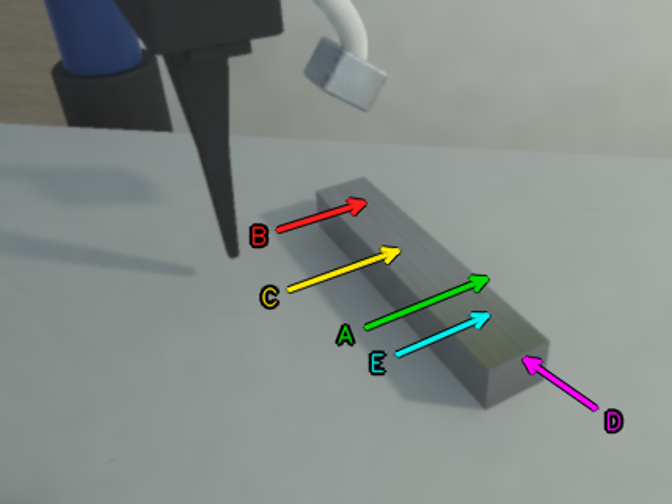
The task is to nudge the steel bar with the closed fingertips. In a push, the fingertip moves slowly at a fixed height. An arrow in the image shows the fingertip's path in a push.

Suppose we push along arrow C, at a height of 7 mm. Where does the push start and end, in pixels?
From (289, 289) to (396, 251)

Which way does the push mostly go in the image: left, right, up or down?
right

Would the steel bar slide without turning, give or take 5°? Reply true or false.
false
